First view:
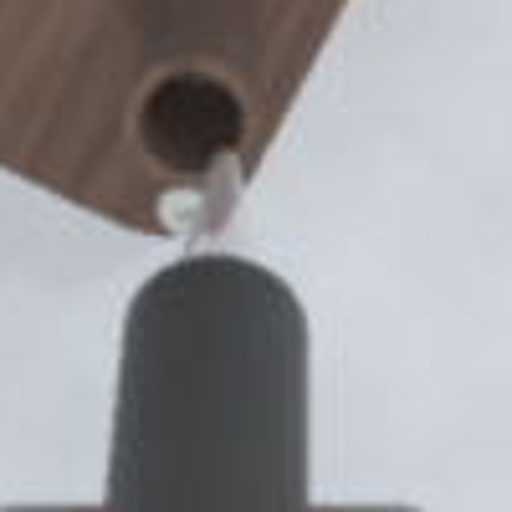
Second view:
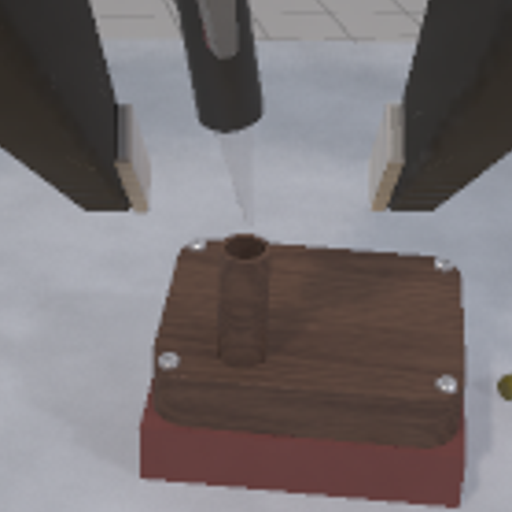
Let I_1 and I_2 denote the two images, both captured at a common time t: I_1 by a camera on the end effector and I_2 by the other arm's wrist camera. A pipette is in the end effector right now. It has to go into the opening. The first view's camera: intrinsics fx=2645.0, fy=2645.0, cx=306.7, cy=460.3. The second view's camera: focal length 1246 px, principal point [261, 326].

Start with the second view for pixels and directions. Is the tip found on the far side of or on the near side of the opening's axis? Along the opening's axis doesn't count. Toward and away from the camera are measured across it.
near side

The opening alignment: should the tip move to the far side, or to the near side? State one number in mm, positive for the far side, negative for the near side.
4

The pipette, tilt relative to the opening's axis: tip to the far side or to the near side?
far side

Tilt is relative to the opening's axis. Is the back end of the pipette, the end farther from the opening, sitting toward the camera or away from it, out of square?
Toward the camera

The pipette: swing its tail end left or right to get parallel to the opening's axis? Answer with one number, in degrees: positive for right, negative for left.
9

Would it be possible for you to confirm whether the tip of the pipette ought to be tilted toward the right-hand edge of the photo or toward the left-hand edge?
It ought to be tilted toward the left-hand edge.
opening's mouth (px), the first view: [191, 123]
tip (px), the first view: [225, 159]
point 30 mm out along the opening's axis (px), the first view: [176, 223]
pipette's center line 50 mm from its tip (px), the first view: [209, 451]
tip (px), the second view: [249, 223]
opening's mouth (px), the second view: [244, 248]
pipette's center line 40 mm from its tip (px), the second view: [226, 83]
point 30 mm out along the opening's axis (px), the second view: [247, 145]
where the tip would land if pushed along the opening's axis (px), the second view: [248, 256]
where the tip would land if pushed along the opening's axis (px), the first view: [229, 128]
